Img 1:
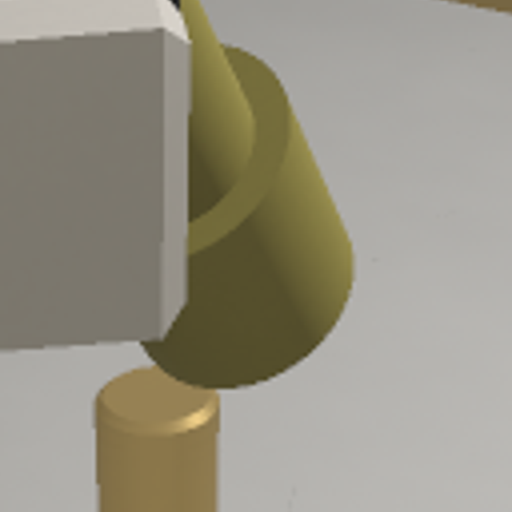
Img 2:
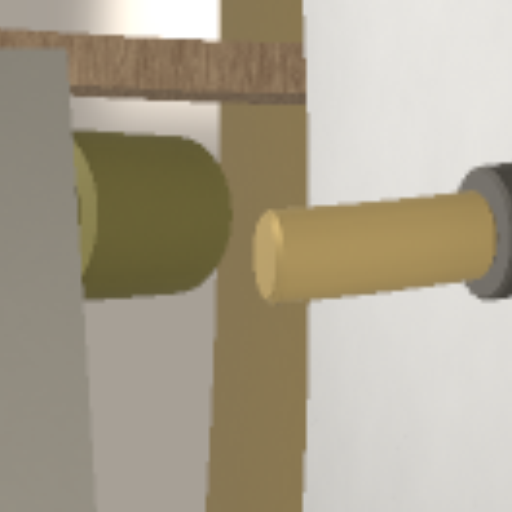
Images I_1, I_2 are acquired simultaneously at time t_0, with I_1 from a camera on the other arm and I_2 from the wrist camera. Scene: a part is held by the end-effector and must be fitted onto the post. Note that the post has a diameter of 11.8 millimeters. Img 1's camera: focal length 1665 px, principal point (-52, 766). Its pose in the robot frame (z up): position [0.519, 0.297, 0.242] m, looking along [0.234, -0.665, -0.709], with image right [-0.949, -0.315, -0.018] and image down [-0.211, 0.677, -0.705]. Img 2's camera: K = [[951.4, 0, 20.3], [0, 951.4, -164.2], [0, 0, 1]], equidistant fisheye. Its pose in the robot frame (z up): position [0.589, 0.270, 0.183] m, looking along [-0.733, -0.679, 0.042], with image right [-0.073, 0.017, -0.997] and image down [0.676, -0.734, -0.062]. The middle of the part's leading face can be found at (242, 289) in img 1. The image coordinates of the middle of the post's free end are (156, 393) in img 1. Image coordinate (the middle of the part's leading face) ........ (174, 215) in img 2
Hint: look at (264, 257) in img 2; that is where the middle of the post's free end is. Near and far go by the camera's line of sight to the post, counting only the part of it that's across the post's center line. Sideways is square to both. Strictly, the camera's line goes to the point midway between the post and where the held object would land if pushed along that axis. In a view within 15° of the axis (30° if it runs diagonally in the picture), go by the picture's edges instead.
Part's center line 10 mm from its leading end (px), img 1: (208, 228)
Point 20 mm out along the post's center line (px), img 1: (155, 191)
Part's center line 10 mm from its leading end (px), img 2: (113, 215)
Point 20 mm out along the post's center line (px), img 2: (99, 265)
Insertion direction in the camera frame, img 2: [1.00, 0.01, 0.02]
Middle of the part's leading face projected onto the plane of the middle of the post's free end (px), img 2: (252, 211)
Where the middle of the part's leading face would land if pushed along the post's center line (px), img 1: (239, 388)
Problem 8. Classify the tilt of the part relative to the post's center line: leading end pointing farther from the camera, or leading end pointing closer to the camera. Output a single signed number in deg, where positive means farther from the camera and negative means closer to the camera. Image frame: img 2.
+34
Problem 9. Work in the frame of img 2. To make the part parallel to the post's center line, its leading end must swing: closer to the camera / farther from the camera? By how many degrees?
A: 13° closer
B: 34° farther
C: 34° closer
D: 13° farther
C
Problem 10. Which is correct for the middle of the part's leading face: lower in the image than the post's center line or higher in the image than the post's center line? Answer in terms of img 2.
Higher
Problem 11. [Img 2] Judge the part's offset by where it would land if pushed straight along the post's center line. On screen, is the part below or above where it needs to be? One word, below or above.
above
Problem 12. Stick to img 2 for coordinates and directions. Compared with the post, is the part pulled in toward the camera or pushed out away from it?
Pushed out
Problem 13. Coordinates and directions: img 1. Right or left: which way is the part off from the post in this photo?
It's off to the right.
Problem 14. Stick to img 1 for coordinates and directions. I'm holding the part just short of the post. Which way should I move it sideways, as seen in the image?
Left.
